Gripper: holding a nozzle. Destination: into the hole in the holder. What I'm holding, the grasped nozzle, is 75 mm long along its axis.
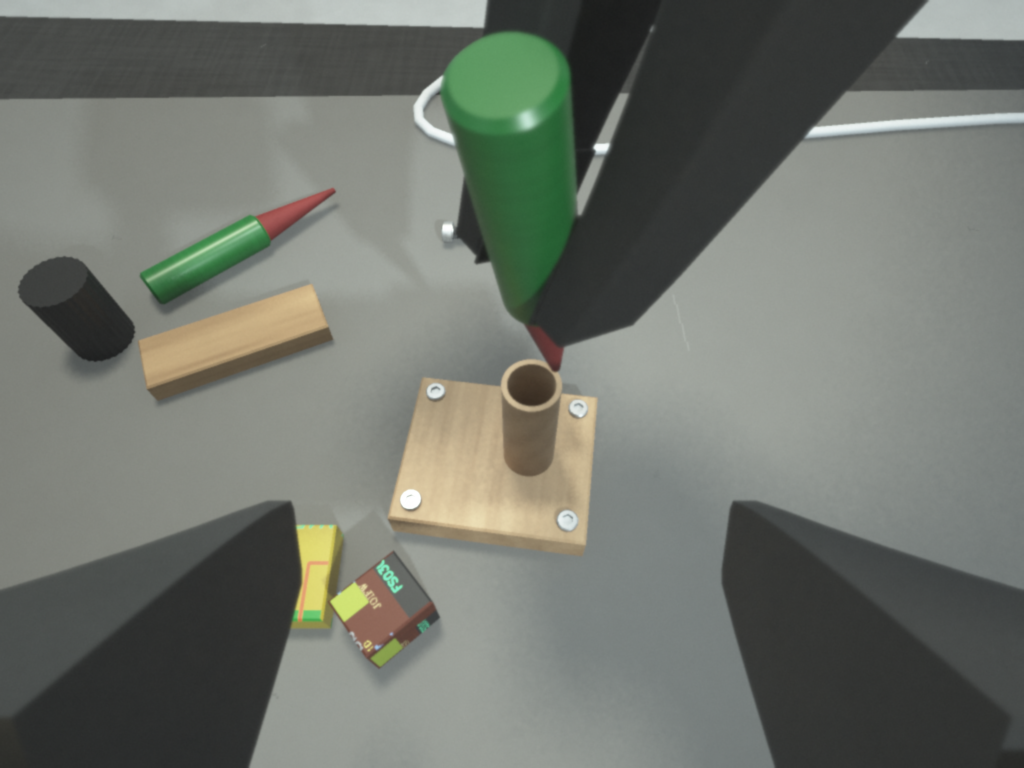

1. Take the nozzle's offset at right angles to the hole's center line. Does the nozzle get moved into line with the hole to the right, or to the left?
left

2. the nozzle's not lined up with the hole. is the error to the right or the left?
to the right

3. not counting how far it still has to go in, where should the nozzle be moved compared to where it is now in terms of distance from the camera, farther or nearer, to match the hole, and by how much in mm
farther, 8 mm

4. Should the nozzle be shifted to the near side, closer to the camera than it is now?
No

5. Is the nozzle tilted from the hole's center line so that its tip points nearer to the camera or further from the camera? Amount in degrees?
11° further

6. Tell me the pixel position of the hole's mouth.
(531,384)

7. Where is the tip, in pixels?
(555,367)

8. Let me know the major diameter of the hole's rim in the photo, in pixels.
50

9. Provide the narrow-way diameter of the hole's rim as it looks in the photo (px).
42

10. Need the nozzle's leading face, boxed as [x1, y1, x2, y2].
[550, 363, 560, 372]

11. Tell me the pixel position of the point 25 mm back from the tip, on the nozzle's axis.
(545,311)

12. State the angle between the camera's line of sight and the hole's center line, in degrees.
31

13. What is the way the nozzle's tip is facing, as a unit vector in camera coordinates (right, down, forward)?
[0.13, 0.35, 0.93]

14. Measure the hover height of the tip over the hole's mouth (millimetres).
21

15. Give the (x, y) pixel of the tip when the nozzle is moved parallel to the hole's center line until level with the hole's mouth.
(550,416)

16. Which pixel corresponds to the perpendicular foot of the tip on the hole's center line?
(533,333)
